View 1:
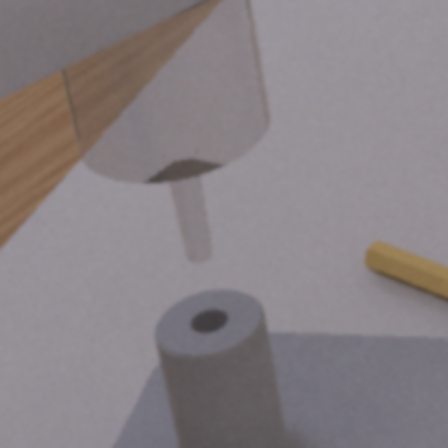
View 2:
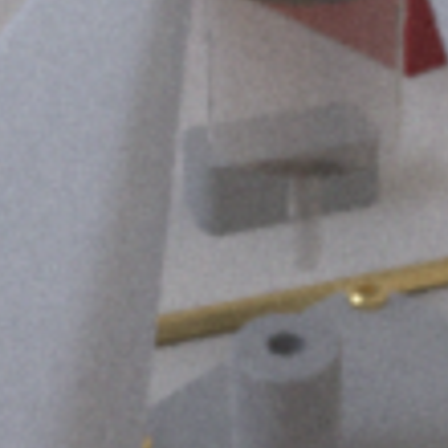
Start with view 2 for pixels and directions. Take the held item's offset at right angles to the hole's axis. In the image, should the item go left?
Yes
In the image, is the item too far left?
No
